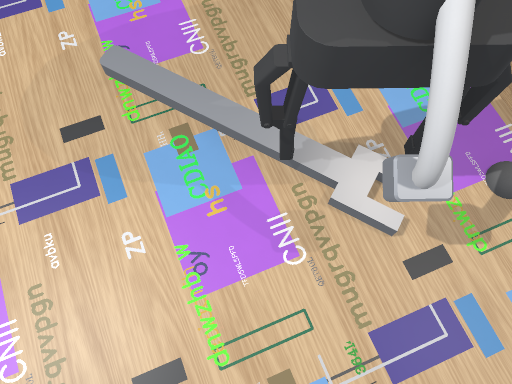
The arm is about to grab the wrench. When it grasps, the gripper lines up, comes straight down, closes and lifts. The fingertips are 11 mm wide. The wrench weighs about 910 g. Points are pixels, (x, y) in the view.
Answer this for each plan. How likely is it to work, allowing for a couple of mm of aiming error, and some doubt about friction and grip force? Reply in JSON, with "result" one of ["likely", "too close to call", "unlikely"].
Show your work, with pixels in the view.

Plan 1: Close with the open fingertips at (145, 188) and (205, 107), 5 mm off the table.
Way in: a finger hits the wrench at (209, 104).
Answer: {"result": "unlikely"}
